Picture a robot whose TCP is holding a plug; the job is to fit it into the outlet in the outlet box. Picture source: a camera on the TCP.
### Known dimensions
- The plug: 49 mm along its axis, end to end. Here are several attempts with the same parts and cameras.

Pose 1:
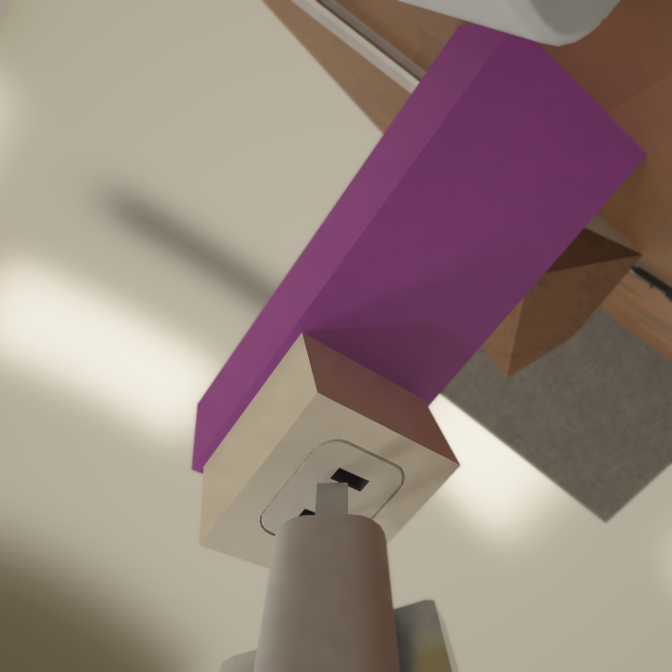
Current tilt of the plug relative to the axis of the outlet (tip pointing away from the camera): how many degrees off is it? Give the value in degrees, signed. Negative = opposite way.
7.8
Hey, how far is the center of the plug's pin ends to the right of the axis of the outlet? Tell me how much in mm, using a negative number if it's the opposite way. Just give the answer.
-0.2
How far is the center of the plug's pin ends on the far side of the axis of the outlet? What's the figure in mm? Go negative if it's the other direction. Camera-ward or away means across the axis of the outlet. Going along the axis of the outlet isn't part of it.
0.3

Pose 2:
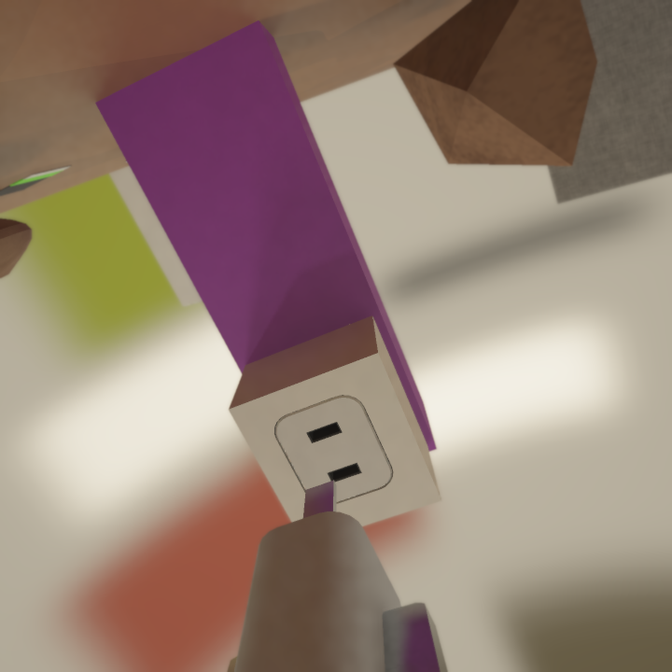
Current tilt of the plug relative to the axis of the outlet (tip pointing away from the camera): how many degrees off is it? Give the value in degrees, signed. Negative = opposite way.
0.0
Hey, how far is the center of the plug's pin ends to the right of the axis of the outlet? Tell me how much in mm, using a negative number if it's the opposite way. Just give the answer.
0.0
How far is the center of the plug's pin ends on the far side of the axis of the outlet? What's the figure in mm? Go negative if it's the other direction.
0.0

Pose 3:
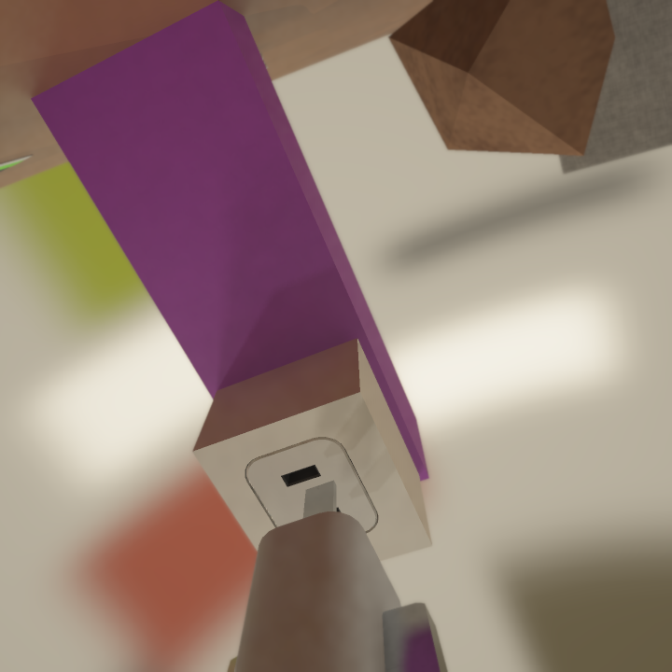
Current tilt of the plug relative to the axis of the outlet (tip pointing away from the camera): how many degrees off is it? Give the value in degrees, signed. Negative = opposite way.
3.2
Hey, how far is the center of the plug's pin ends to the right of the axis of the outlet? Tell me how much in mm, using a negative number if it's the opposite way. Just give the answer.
4.5
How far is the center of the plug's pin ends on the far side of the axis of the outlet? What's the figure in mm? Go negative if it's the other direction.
-1.4

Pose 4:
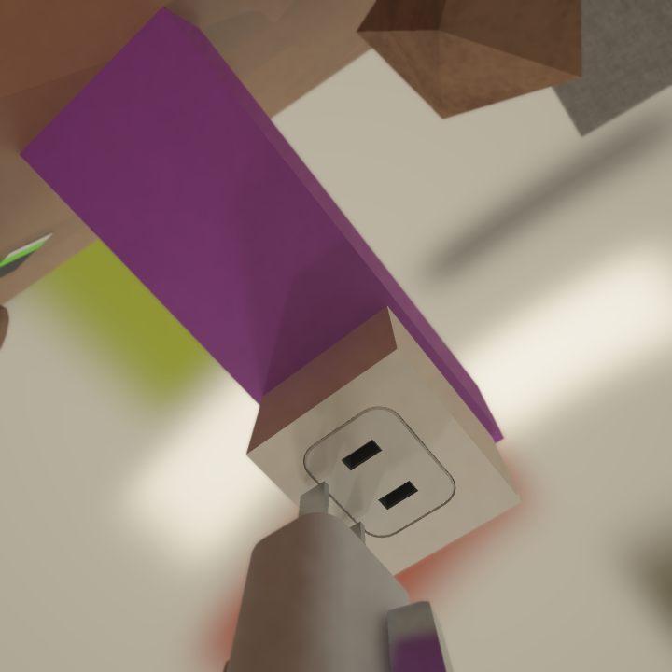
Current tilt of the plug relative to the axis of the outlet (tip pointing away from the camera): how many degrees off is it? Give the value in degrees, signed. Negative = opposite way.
0.0
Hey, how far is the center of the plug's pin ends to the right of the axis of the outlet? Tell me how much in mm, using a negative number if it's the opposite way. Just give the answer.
-10.1
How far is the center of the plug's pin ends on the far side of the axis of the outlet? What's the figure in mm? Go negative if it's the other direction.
7.3

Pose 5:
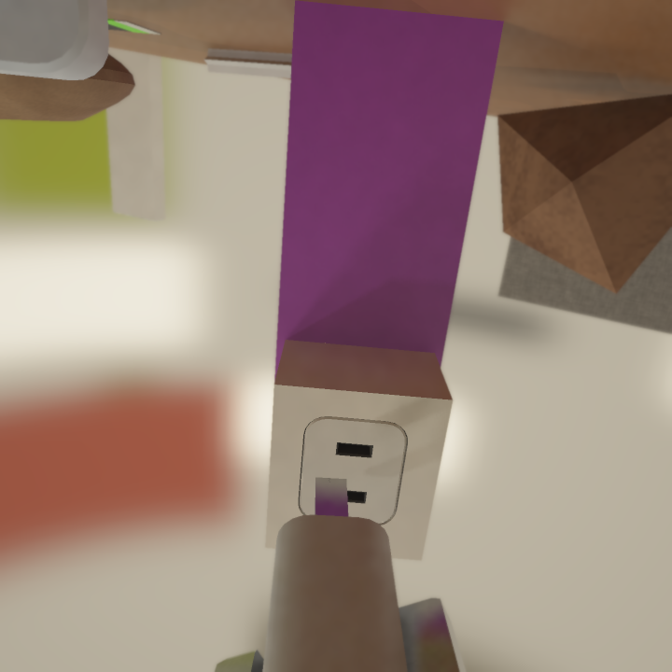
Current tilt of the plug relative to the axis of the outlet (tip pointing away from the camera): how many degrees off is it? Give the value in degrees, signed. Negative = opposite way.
-3.0
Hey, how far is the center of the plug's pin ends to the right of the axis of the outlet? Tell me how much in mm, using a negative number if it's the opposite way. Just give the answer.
-5.0
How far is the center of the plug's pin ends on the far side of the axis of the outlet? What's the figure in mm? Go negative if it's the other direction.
0.0

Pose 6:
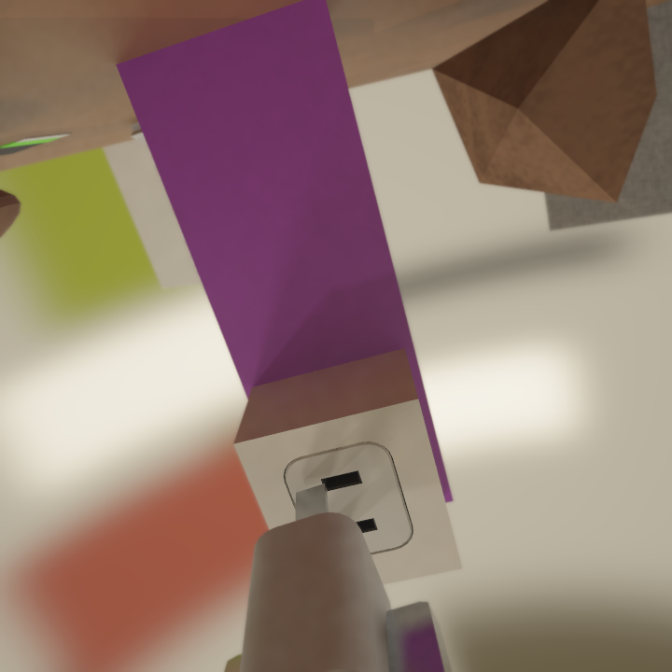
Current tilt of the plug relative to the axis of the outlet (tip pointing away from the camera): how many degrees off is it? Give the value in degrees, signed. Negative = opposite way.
1.4
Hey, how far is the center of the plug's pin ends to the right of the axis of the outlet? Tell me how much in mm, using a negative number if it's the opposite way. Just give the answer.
-6.0
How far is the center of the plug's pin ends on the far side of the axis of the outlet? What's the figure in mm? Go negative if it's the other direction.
1.3

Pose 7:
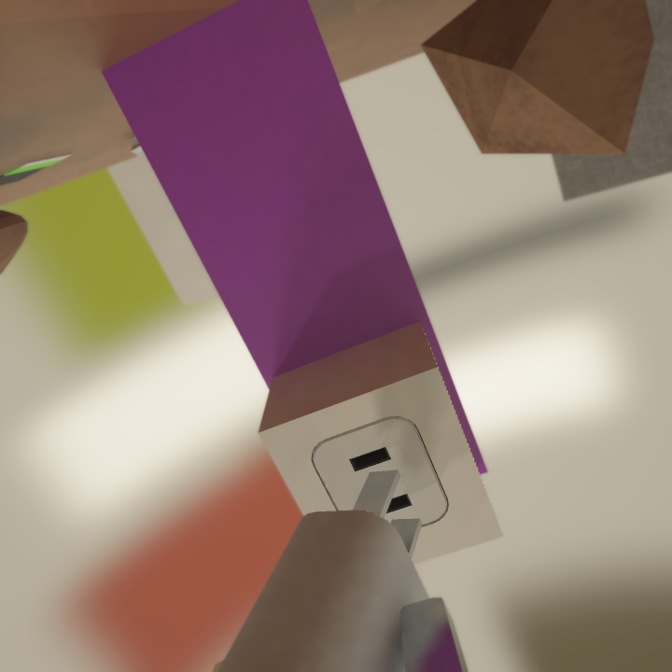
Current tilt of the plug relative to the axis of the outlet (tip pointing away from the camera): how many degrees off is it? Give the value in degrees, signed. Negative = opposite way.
-5.1
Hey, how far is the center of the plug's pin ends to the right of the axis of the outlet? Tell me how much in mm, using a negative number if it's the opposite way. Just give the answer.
2.8
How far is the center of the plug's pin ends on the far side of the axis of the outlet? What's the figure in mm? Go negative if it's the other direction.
0.5

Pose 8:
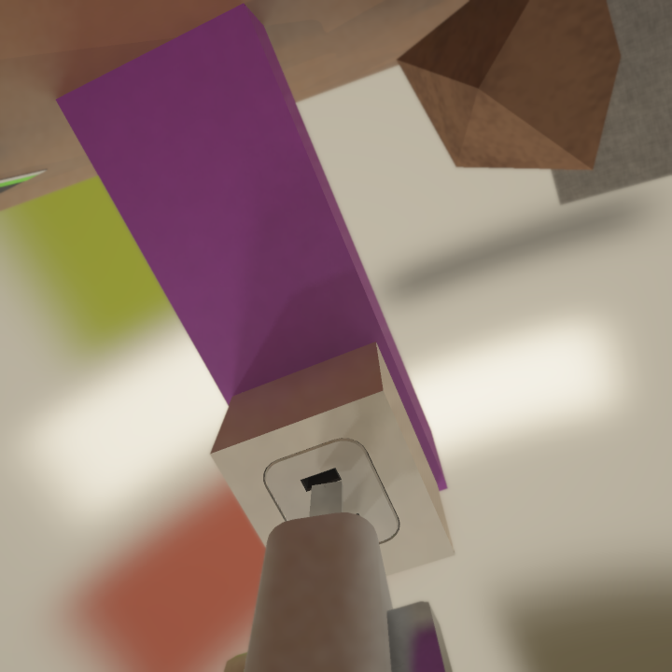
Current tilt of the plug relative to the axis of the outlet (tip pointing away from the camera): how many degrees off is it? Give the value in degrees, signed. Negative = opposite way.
0.0
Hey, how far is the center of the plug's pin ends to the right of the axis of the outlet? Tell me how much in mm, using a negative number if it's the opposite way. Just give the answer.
0.2
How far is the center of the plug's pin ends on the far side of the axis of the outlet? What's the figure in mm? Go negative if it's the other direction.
0.2
